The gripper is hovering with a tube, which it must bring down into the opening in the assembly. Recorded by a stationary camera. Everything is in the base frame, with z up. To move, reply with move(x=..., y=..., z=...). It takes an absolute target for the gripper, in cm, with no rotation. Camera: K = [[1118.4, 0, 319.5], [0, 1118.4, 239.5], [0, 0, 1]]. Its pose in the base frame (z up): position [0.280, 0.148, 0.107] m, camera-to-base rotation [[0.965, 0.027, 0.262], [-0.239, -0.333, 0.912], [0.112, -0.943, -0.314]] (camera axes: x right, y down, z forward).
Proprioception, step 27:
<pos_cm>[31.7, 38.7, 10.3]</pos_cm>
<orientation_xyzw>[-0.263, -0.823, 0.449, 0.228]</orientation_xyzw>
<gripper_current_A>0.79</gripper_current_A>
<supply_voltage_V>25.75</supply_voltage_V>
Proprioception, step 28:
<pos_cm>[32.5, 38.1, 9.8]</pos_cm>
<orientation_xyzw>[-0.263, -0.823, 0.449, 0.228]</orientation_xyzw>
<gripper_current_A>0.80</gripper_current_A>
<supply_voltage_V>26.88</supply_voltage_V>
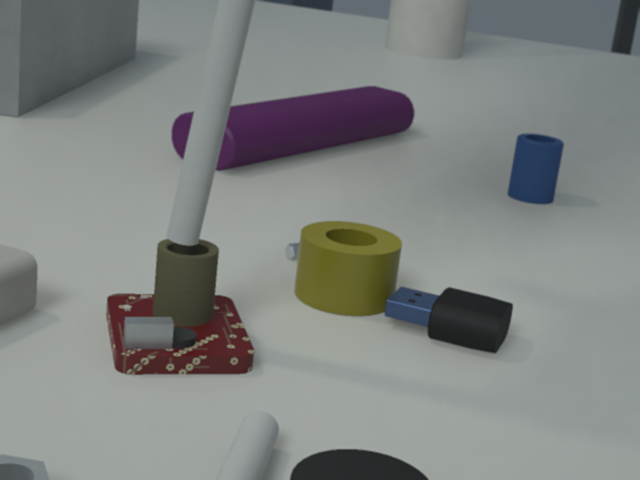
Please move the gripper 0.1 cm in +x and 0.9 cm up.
move(x=32.6, y=38.1, z=10.7)
